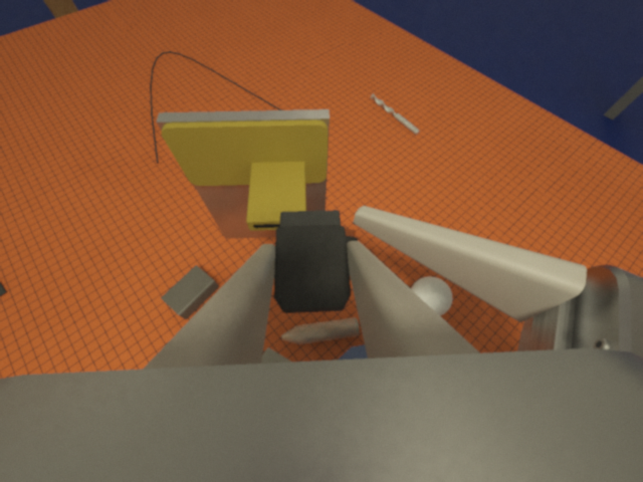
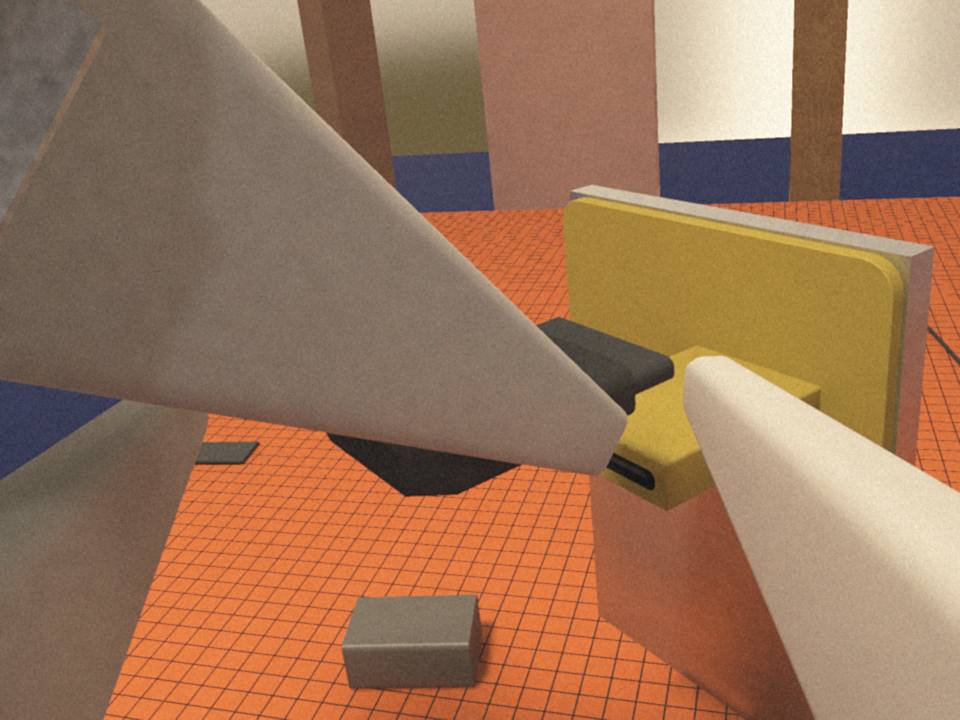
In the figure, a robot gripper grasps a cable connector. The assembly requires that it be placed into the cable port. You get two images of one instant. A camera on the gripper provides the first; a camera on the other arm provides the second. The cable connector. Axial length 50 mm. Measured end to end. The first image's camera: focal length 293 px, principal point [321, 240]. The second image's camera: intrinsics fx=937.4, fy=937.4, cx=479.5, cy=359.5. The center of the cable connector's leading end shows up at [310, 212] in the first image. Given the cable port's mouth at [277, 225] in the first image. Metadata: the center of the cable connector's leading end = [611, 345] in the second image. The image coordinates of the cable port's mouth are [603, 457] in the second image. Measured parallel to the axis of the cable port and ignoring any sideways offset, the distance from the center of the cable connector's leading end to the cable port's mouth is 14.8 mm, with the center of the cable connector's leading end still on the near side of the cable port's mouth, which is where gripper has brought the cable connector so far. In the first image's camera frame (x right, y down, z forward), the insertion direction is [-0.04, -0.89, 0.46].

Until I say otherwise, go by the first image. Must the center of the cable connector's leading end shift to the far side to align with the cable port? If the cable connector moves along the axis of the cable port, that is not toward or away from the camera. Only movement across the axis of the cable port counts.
Yes
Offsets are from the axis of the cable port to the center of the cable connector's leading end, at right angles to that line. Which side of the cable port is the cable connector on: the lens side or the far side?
the lens side
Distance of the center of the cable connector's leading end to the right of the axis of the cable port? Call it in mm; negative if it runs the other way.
+18
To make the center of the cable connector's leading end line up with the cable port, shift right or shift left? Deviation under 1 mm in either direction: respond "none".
Left
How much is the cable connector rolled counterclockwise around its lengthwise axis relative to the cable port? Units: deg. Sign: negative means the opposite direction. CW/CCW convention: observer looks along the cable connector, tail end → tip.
0
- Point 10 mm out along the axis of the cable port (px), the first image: [276, 239]
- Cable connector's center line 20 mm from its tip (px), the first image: [311, 248]
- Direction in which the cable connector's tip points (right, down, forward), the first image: [-0.04, -0.89, 0.46]
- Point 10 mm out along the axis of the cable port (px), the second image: [567, 473]
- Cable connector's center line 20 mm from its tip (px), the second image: [521, 382]
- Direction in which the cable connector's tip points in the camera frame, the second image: [0.81, -0.31, 0.50]
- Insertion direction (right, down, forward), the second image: [0.81, -0.30, 0.50]
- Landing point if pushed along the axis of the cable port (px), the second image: [672, 321]
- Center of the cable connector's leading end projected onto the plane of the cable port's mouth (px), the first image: [309, 189]
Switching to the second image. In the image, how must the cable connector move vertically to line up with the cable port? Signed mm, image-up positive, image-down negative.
-19 mm
